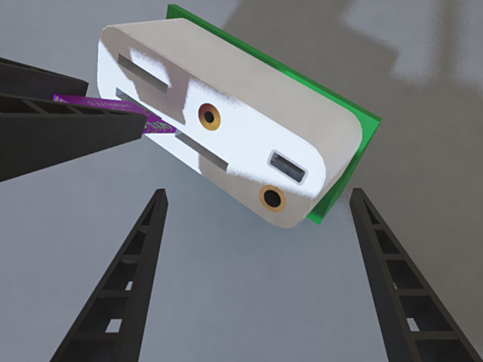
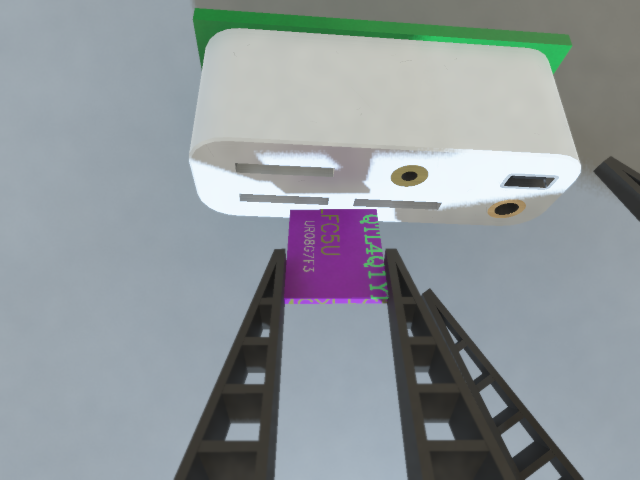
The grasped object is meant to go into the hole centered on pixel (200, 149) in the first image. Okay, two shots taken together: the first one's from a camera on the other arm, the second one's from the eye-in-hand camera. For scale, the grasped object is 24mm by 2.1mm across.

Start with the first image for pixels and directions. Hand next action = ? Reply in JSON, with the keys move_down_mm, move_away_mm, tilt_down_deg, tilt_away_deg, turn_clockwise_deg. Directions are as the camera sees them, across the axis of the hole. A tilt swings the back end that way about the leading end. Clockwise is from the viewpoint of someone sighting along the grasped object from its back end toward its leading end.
{"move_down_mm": 18.3, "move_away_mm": -9.2, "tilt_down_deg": 14, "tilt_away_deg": 13, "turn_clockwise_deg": 5}
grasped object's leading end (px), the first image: (152, 116)
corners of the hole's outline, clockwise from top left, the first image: (176, 127), (228, 163), (225, 172), (174, 136)
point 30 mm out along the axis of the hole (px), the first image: (141, 181)
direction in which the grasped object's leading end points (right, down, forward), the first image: [0.43, -0.13, 0.89]
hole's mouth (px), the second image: (397, 204)
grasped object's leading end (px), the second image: (333, 211)
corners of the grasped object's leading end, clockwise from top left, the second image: (290, 208), (376, 208), (376, 214), (290, 214)
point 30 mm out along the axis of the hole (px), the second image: (405, 299)
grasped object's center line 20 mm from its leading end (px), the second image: (335, 263)
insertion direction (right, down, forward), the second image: [0.00, -0.89, 0.46]
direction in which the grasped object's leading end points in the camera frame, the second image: [0.00, -0.69, 0.72]
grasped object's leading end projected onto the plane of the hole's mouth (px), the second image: (332, 191)
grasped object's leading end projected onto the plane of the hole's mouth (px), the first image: (164, 112)
